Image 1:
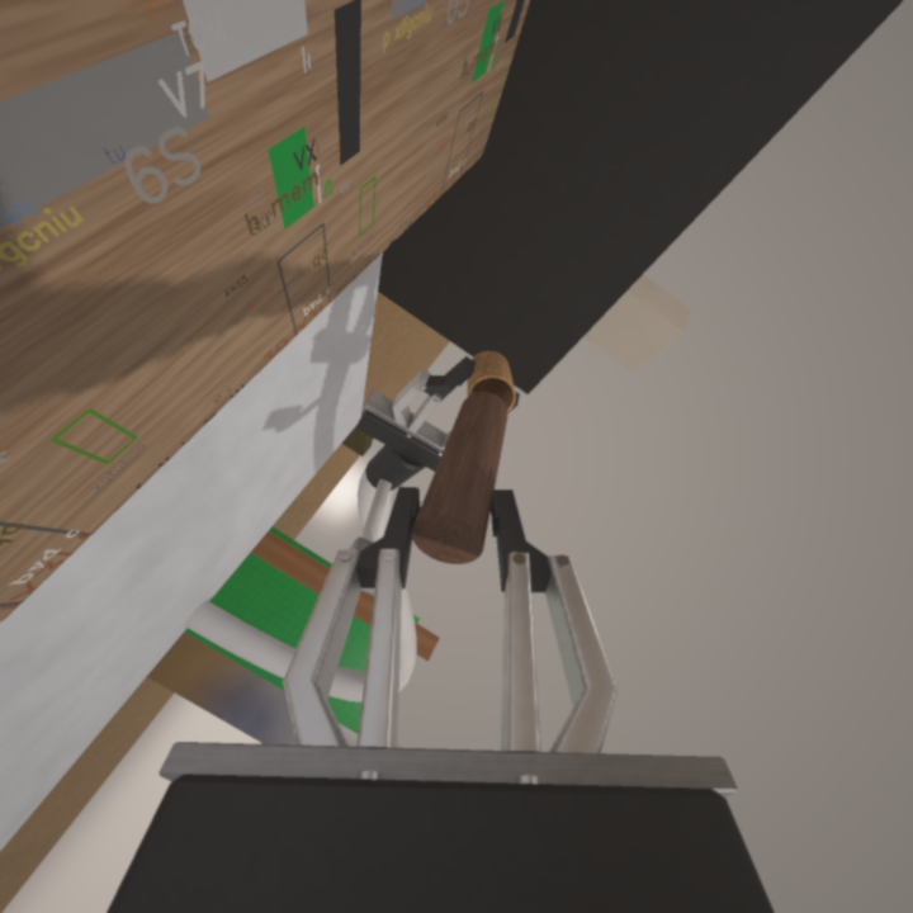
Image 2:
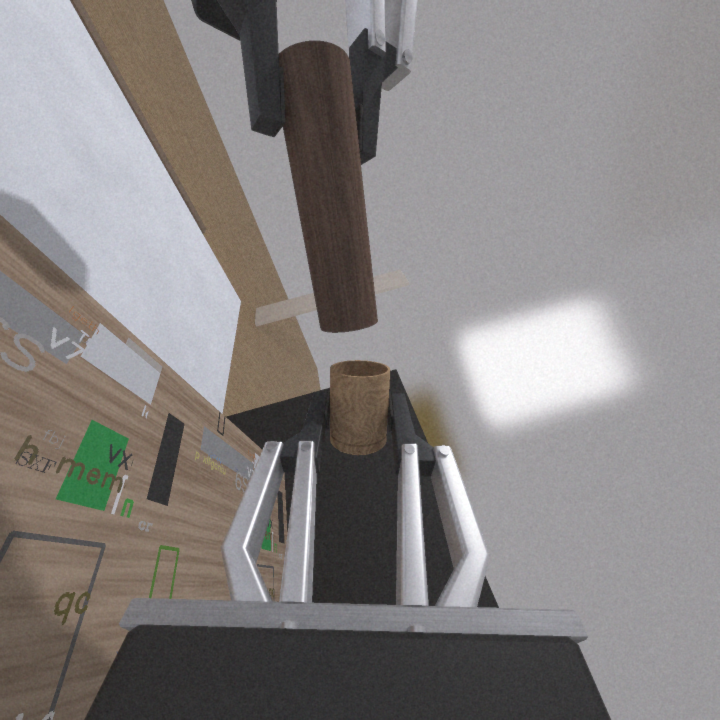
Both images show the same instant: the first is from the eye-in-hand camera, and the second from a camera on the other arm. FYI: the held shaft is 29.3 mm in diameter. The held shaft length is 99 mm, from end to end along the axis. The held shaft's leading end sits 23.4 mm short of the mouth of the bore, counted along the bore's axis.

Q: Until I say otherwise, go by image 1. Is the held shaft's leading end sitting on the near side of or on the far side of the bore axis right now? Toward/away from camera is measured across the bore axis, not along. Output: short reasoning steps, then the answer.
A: Image 1: tip at [484, 413], bore at [491, 397]
Image 2: tip at [349, 324], bore at [360, 367]
Let g be the gap along the axis, d the offset away from image 1's camera, and s the offset to the right in image 1
s ≈ -5.7 mm
In image 1 it looks 8.6 mm out along the axis: 0.48 g + 0.88 d + 0.02 s = 8.6
In image 2 it looks 21.9 mm out along the axis: 0.96 g - 0.2 d + 0.2 s = 21.9
Solving: g = 23.4 mm, d = -2.9 mm
=> Near side

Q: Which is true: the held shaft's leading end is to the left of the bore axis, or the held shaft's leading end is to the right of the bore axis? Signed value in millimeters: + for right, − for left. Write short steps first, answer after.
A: Tip at [484, 413], bore at [491, 397]
Gap along the axis ≈ 23.4 mm
Pushed straight in, it lands at [482, 395]
Its miss has a component of 8.7 px left
Scale that way ≈ 1.51 px/mm
Offset = 8.7 / 1.51 = 5.8 mm
=> -5.8

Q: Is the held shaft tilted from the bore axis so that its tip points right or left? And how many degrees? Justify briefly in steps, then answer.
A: Tip at [484, 413]
50 mm back along its center line: [469, 463]
If it were straight, that would be at [488, 465]
The difference has a component of 18.8 px left
At about 2.0 px/mm, that's 18.8 / 2.0 = 9.4 mm
Its rear end leans asin(9.4 / 50) = 11° that way, so its tip points right
=> 11 deg right
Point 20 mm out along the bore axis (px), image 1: [493, 413]
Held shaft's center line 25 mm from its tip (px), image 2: [341, 273]
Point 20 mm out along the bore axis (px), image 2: [361, 330]
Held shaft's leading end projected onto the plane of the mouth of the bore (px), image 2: [348, 368]

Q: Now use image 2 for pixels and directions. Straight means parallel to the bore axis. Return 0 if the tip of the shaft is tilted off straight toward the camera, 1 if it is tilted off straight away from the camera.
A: 1

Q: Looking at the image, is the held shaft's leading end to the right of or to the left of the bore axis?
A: Left

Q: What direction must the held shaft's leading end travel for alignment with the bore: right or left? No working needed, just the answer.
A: Right
